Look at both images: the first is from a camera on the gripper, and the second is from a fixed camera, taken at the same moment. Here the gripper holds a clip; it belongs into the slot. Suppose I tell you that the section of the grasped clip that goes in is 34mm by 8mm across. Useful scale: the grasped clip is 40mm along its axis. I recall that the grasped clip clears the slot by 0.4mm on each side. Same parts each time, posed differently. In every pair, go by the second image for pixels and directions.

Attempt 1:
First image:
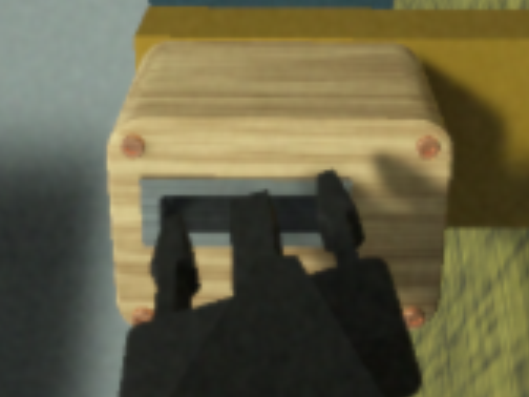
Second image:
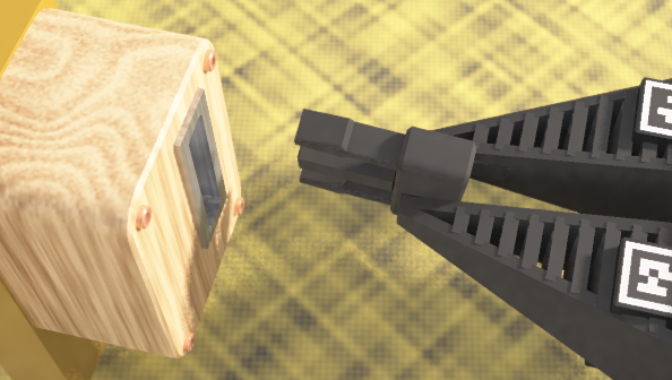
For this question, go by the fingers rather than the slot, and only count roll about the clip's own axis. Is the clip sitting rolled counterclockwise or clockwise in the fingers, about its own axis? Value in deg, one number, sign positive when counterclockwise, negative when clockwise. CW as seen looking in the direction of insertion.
15
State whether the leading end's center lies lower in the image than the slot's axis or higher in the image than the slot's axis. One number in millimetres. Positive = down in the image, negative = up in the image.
-10.6
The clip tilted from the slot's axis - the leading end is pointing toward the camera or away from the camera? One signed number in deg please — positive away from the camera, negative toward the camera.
-4
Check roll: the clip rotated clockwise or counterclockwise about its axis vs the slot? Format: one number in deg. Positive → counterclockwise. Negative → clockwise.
15
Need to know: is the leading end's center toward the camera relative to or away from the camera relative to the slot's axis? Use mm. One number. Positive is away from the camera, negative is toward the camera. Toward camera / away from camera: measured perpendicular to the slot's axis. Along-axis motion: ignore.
9.9
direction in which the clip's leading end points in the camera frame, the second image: [-0.97, -0.25, -0.01]

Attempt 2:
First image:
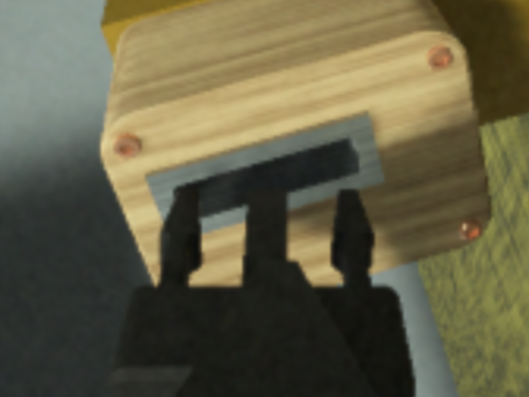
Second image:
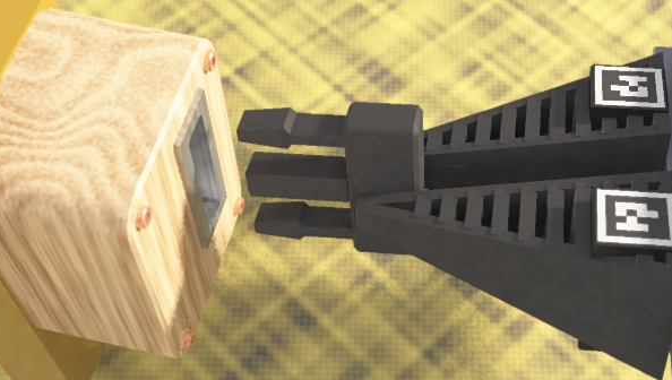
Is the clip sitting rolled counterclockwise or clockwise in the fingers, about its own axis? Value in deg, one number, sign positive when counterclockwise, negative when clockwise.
0
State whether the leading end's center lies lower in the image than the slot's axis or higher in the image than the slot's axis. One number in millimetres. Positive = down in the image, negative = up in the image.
-2.2
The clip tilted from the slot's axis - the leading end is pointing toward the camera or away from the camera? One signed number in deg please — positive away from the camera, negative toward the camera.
2
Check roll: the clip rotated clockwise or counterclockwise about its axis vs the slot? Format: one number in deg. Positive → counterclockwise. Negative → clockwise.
-15
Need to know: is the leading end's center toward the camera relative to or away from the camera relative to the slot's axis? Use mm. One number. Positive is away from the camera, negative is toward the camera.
0.7
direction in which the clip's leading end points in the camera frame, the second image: [-0.99, -0.07, 0.11]

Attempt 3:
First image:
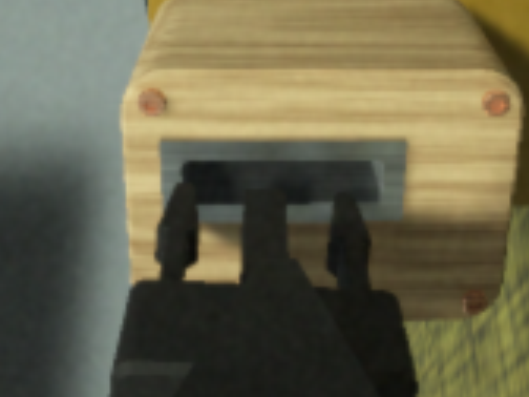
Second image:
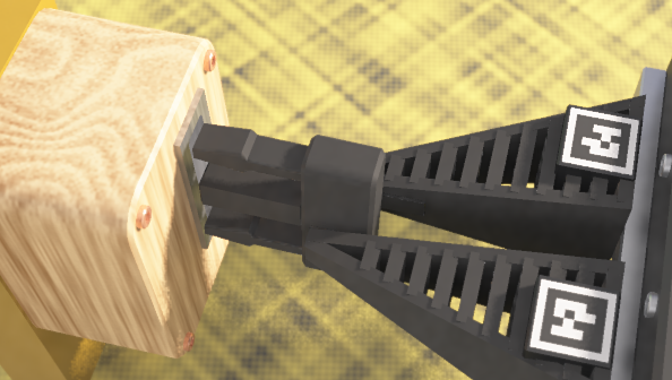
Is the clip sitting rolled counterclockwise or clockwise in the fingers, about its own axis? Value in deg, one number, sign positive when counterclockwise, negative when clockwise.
-5
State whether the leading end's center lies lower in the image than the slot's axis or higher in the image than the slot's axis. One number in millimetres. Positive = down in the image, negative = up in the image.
1.5
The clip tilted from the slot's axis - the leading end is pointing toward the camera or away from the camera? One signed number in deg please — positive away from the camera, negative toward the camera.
-1
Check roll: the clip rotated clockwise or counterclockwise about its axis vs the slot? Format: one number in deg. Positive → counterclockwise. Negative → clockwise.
-5
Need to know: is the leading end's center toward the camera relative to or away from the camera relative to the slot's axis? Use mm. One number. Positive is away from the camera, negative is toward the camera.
-5.0
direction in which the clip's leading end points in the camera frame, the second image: [-0.97, -0.22, 0.06]

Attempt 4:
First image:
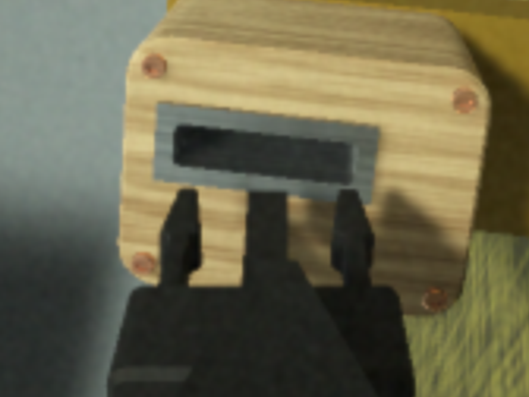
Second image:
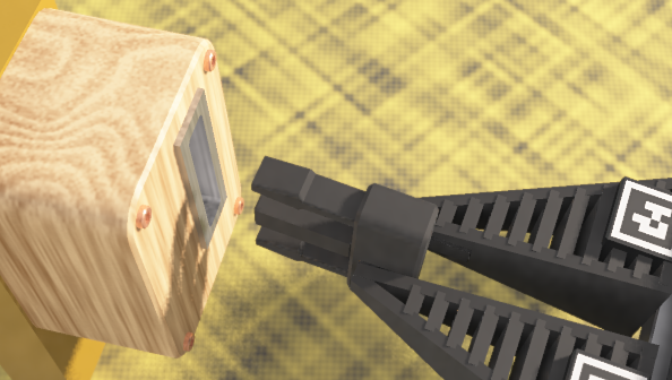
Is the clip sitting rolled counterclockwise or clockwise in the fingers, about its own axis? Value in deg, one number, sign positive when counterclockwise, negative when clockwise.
0
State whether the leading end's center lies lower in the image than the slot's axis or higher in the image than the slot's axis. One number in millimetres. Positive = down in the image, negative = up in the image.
3.8
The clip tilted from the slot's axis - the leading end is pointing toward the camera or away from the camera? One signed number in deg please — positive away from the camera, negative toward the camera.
-1
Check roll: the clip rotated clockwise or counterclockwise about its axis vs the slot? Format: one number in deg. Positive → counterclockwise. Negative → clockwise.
4
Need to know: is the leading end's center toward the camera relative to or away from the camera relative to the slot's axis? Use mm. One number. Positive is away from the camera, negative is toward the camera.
0.5
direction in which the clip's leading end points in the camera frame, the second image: [-0.94, -0.34, 0.04]
